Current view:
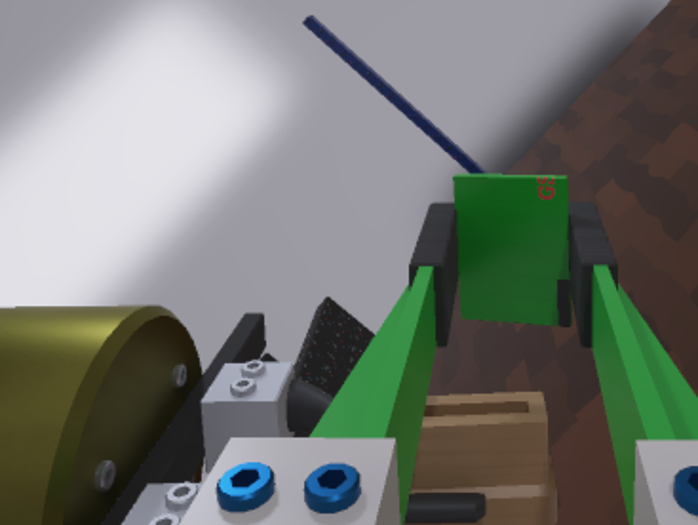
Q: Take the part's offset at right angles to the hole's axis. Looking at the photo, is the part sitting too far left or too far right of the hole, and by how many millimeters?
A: Too far right, 11 mm

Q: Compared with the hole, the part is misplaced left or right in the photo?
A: Right

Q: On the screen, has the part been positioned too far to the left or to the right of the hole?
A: It has been positioned too far to the right.

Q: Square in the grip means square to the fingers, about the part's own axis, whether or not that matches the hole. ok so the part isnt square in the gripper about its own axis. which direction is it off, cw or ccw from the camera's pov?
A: cw

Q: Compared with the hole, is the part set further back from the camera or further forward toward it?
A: Further back

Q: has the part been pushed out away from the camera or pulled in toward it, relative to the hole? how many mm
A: pushed out away from the camera, 11 mm

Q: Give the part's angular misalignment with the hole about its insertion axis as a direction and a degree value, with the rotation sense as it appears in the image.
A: clockwise 18 deg
